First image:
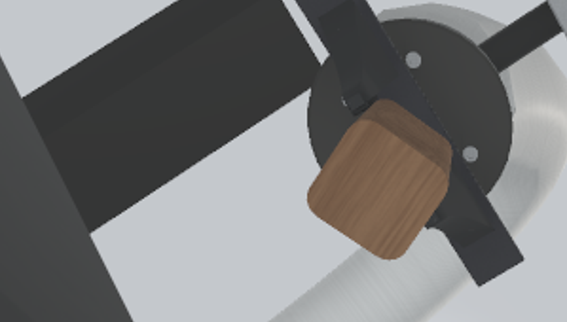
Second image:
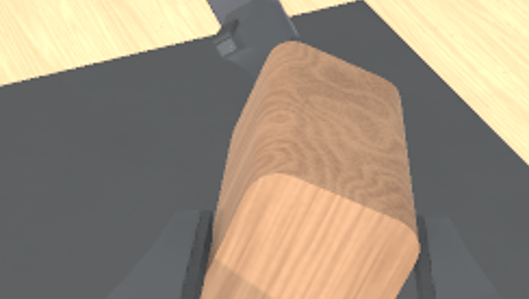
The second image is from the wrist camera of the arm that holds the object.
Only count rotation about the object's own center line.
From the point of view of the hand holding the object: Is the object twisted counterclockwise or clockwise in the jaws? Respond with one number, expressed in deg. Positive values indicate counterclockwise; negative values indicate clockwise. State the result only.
-23
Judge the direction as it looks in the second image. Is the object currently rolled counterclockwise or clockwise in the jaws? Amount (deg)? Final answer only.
clockwise, 23 degrees
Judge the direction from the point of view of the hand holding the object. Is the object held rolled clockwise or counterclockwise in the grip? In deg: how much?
clockwise, 23 degrees
